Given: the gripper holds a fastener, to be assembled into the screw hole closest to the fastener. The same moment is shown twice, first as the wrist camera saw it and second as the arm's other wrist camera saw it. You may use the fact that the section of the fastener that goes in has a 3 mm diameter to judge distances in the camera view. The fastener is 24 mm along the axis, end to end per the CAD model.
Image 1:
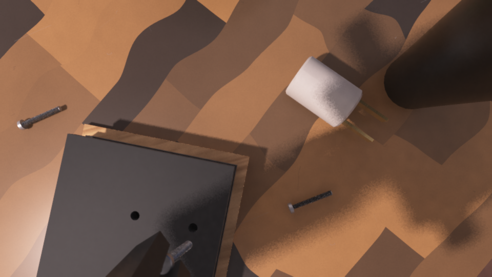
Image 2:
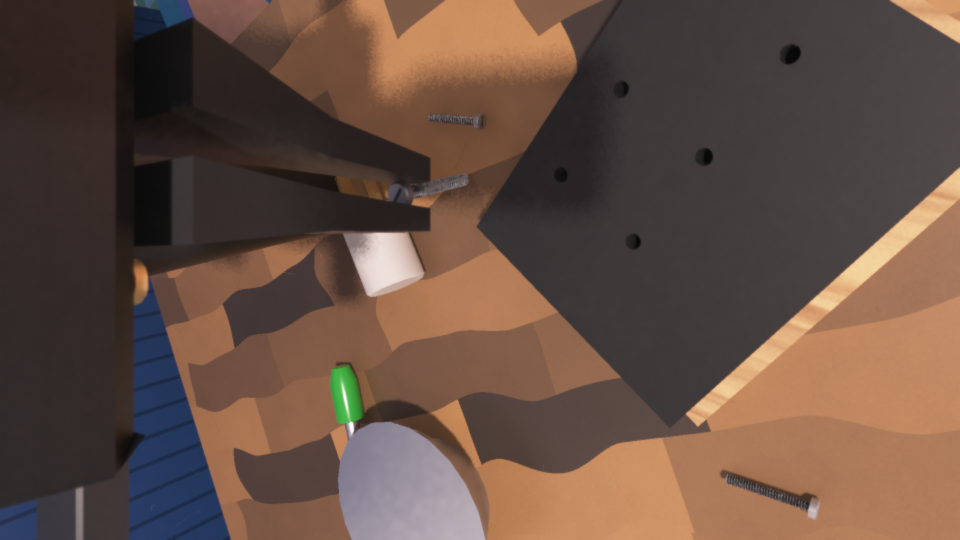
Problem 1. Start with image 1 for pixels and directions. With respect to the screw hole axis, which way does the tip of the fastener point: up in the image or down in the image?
Down

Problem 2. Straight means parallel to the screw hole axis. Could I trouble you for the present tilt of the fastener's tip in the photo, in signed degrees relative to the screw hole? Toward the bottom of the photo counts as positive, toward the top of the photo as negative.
+4°

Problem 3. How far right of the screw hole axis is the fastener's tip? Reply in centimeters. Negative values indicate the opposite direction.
0.6

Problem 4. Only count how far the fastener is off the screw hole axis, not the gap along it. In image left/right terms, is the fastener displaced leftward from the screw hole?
No

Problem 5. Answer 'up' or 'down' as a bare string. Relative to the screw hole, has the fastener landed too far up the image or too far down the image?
up

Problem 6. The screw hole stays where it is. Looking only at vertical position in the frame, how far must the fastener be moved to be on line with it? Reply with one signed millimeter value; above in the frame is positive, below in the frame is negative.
-3 mm

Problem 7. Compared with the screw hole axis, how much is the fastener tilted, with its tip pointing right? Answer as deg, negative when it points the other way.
5
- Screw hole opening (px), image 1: (192, 227)
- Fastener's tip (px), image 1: (188, 244)
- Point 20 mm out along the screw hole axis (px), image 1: (182, 240)
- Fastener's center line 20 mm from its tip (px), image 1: (167, 260)
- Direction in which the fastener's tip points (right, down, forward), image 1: [0.12, 0.11, 0.99]
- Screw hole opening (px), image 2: (560, 174)
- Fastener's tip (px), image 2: (463, 179)
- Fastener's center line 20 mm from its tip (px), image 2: (410, 192)
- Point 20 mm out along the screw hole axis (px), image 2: (522, 177)
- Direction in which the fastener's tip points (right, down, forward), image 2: [0.55, -0.26, 0.79]
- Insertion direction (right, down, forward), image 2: [0.59, -0.16, 0.79]
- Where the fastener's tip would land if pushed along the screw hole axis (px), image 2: (540, 174)
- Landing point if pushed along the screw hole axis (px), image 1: (205, 221)
